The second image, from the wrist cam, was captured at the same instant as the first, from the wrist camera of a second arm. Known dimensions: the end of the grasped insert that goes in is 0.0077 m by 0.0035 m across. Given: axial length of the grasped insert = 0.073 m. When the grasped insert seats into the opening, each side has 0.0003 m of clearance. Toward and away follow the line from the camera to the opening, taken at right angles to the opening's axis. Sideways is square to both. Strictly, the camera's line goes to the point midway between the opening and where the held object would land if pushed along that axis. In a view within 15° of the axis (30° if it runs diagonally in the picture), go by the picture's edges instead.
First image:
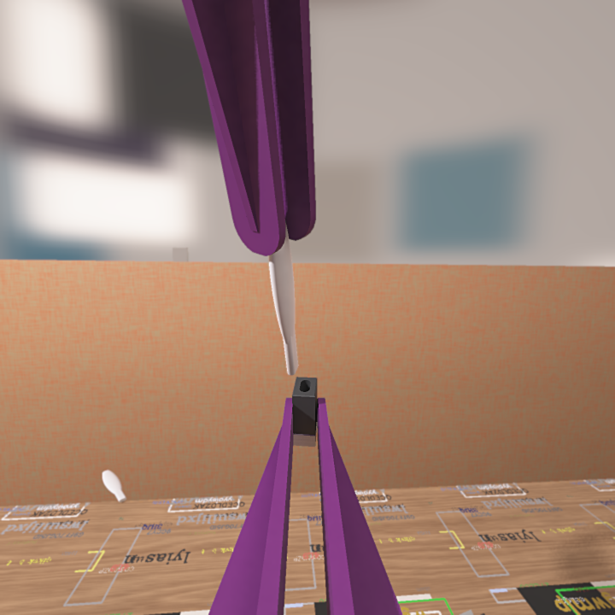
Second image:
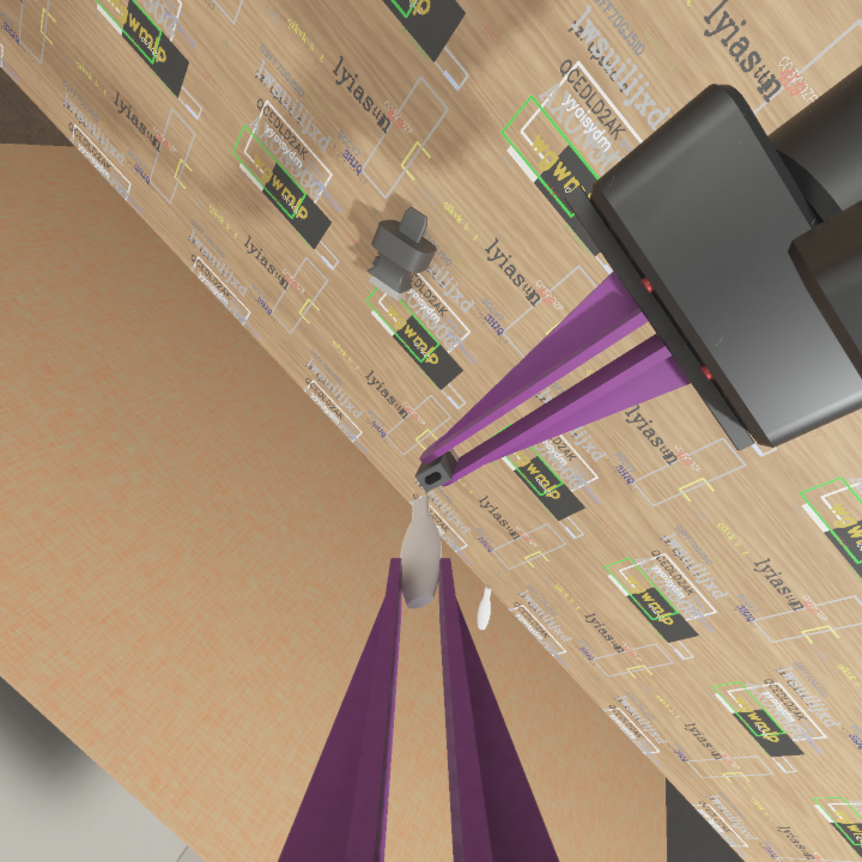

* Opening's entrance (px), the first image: (305, 385)
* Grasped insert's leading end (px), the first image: (293, 369)
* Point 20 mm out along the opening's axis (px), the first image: (304, 342)
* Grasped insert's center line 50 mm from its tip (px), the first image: (281, 268)
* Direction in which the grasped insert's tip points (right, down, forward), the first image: [0.06, 0.82, 0.57]
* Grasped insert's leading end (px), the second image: (420, 501)
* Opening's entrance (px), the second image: (432, 478)
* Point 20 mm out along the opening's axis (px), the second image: (423, 500)
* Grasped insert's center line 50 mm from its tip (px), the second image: (420, 559)
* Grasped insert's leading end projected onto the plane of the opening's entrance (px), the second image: (421, 500)
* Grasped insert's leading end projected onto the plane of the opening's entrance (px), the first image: (293, 371)
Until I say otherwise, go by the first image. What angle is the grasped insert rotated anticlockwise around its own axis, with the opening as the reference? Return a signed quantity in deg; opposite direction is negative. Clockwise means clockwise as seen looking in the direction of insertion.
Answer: -11
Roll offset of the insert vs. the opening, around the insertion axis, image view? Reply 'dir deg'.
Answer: cw 11
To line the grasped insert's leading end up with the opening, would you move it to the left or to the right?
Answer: Right
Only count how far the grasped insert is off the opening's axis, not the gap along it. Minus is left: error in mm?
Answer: -5.0 mm
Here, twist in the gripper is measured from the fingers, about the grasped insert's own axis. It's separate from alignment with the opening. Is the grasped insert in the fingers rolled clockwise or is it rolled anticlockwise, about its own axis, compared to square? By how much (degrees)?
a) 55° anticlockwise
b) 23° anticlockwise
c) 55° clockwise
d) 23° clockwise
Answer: b
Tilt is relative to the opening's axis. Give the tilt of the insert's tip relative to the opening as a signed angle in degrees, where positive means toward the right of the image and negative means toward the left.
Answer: +3°
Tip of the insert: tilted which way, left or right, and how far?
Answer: 3° to the right
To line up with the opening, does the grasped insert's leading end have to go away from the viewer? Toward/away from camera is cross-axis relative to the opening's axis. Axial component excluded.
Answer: No
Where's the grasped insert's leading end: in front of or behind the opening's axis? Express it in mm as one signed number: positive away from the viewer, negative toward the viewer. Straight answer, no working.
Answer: 11.2
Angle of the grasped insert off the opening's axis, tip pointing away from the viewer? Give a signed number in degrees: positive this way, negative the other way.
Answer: 13
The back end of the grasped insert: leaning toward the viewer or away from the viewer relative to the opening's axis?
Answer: Toward
